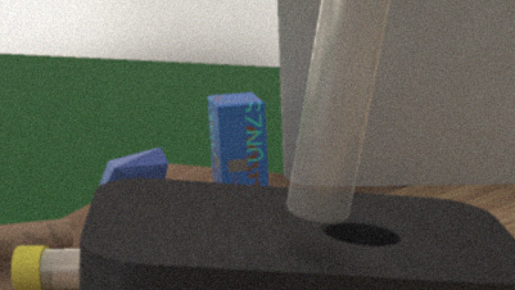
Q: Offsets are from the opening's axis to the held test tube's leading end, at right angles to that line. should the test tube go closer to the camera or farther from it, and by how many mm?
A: farther from the camera, 8.8 mm
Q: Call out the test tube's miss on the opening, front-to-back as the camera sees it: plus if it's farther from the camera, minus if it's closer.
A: -8.8 mm
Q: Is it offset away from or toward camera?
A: Toward
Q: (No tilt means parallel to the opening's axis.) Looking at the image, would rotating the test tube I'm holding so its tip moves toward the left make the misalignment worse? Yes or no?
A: Yes
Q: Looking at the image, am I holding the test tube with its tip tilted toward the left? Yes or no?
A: Yes
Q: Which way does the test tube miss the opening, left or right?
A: left
